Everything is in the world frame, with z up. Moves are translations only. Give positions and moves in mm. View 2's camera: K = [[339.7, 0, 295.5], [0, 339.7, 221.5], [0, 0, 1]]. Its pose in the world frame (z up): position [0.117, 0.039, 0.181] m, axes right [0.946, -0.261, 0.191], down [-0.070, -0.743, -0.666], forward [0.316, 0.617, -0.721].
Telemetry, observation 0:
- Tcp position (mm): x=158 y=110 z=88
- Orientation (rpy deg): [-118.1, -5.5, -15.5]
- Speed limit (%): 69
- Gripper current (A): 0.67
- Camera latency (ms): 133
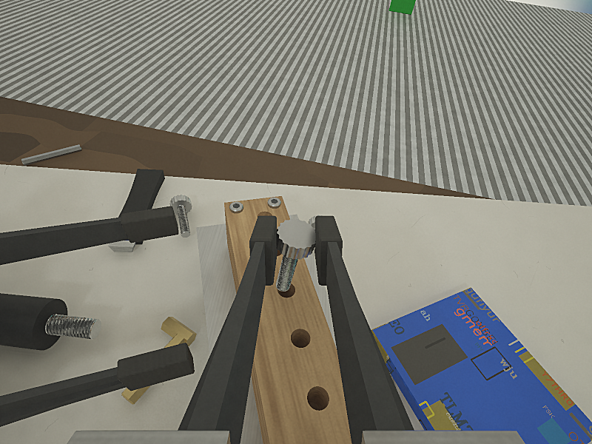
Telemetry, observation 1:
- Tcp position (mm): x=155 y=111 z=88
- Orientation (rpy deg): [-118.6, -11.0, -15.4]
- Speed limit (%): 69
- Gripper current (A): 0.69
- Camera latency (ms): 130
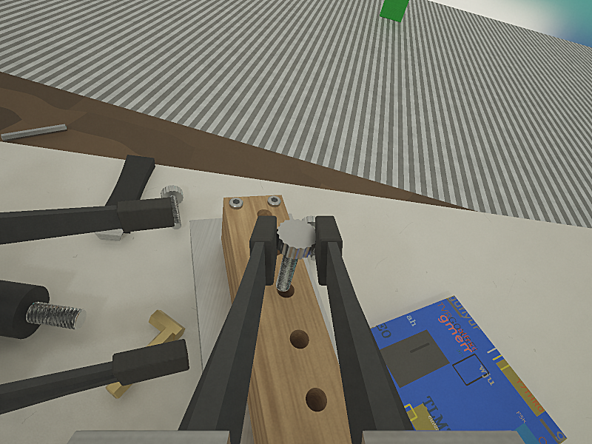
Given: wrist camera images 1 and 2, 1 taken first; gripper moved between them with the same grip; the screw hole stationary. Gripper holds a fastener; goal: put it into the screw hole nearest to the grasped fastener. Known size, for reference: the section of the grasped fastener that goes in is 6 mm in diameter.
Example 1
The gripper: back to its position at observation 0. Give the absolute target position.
x=158 y=110 z=88
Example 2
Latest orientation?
[-118.6, -11.0, -15.4]
